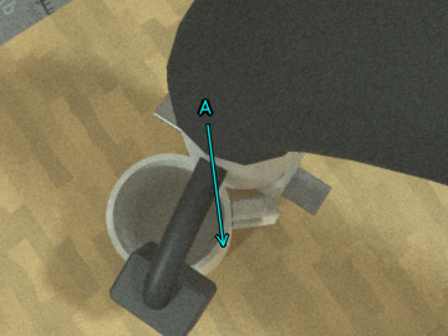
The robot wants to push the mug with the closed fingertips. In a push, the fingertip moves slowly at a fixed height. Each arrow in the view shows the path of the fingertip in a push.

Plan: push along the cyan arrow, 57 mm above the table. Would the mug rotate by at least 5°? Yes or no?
Yes
